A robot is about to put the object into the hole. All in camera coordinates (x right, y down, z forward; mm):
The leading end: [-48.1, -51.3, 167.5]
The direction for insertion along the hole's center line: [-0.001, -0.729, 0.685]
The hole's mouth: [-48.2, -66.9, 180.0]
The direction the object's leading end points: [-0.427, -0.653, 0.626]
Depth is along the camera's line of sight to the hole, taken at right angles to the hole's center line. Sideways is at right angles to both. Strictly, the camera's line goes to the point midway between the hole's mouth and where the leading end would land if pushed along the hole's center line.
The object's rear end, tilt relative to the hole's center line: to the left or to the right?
Right
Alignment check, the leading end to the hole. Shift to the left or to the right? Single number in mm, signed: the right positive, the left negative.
-0.8
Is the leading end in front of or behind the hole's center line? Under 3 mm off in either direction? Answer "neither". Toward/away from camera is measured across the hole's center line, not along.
neither
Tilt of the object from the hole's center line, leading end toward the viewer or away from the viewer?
Away
